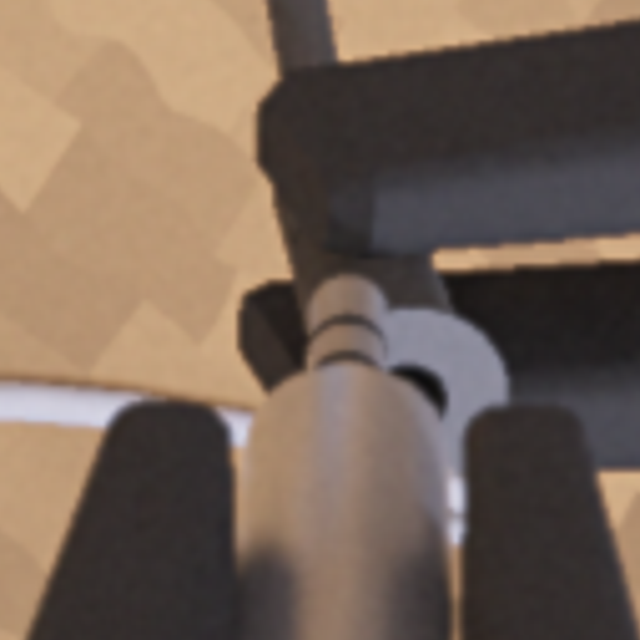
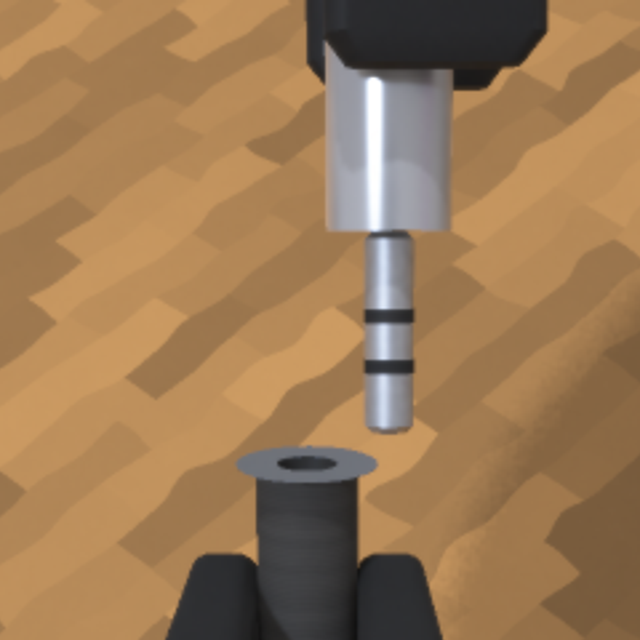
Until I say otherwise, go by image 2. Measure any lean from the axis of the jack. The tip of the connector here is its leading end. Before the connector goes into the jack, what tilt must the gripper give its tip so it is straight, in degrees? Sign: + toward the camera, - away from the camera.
-8°
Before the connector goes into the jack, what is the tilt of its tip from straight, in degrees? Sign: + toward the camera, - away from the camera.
+8°
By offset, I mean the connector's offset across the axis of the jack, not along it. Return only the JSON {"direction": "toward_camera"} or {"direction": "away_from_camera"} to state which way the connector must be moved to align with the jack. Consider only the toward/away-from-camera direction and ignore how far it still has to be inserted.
{"direction": "toward_camera"}
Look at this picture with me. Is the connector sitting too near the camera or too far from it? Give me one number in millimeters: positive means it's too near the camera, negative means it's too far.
-3.5 mm
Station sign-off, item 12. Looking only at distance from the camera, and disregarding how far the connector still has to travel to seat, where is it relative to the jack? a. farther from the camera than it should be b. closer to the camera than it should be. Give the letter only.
a
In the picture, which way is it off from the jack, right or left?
right
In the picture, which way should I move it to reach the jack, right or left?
left
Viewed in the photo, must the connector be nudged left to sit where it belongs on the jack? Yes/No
Yes
